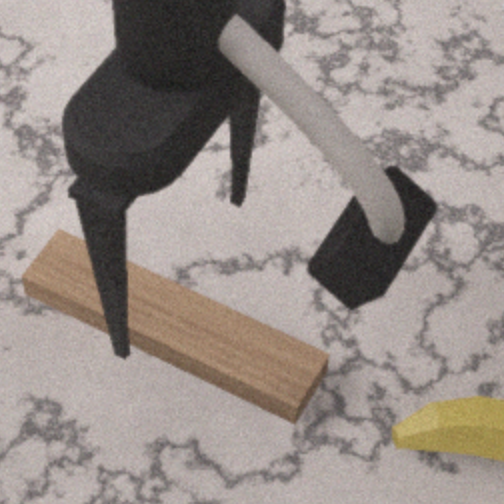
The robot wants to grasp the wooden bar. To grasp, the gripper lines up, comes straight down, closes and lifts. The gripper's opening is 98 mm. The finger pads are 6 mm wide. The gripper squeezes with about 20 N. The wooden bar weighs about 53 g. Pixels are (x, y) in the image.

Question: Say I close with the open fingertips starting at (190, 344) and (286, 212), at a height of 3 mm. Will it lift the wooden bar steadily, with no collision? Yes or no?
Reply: No
